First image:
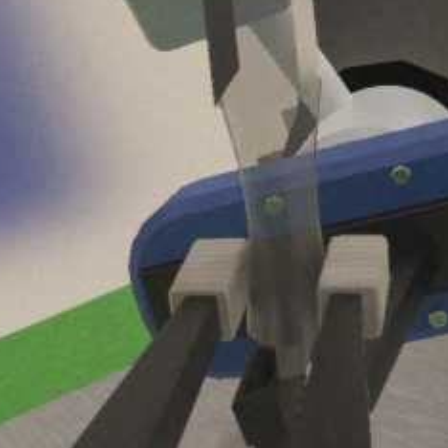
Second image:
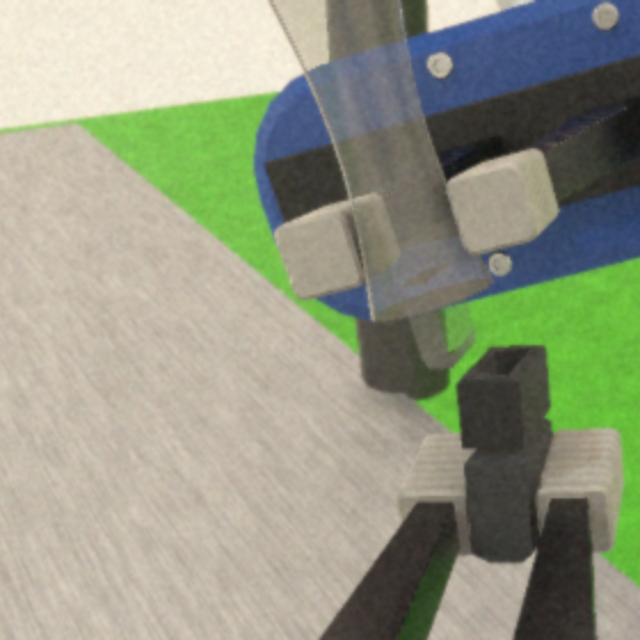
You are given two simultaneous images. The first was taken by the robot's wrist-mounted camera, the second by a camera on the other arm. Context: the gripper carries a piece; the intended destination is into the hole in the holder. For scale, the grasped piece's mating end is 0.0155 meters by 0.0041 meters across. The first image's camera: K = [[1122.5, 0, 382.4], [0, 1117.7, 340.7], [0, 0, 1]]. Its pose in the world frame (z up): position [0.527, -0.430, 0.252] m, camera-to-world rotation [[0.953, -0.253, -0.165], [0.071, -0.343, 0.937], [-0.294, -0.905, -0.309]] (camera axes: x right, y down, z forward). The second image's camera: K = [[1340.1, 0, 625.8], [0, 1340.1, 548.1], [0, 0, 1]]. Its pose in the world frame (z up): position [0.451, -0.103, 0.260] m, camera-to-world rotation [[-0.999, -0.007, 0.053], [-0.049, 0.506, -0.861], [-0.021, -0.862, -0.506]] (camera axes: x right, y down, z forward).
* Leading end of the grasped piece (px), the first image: (298,359)
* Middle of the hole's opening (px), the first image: (262,369)
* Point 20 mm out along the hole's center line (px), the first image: (222,265)
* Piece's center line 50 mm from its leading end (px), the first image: (266,60)
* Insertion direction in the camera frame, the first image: [0.27, 0.84, 0.47]
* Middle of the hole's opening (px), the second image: (503,361)
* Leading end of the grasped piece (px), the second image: (451,357)
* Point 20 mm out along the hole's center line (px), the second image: (489,196)
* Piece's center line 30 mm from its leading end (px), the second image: (373,113)
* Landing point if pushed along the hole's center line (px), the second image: (451,362)
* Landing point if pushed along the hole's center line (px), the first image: (299,362)

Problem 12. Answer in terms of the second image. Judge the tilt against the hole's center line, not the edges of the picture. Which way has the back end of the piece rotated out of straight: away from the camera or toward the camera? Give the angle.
Away from the camera, 2°

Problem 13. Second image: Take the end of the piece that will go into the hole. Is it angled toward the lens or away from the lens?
Toward the lens

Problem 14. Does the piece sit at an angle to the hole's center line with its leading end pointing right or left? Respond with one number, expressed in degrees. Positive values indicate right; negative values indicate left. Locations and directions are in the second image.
12

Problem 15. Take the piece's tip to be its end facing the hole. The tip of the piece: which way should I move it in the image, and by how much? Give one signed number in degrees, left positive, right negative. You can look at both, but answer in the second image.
12°

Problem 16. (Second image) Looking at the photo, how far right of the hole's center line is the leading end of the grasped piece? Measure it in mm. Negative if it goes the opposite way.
-6.3

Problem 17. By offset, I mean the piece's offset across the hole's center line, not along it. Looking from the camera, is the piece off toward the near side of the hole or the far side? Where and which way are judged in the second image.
Far side

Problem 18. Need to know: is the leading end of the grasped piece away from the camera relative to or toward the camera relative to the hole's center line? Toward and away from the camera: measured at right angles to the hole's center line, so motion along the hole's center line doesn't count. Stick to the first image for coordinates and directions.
Toward

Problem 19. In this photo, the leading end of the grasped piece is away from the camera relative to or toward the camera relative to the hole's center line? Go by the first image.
Toward
